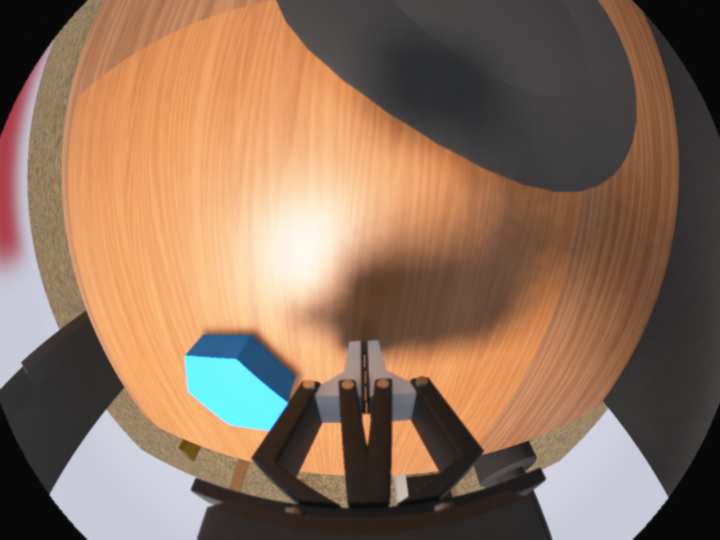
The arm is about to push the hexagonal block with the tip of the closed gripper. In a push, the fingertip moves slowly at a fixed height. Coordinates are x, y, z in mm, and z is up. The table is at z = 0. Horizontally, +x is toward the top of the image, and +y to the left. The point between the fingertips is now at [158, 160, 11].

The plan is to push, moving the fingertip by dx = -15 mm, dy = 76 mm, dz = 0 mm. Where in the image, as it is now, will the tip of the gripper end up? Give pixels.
[237, 367]

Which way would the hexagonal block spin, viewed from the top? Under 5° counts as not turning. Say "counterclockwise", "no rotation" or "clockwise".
counterclockwise

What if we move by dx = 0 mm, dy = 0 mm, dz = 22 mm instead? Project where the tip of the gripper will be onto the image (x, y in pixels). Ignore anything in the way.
[365, 386]

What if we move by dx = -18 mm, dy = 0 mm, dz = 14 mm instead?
[364, 398]
